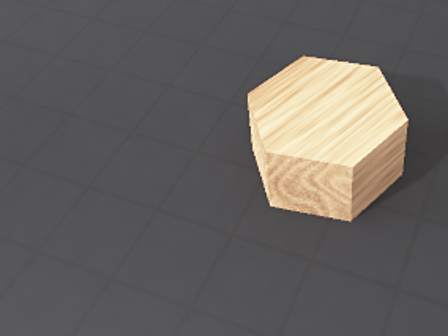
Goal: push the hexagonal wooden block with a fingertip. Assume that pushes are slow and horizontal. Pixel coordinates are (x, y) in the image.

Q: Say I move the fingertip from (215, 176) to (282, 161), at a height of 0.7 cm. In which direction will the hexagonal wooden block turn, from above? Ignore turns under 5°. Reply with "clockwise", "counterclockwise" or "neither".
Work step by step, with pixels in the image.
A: In the image, it goes mostly right.
The center of mass is at (325, 134). Projected to the push's height, it's at (325, 151).
The push's line passes through the center of mass.
Pushing right, through the center of mass, slides it with almost no turn.
Answer: neither
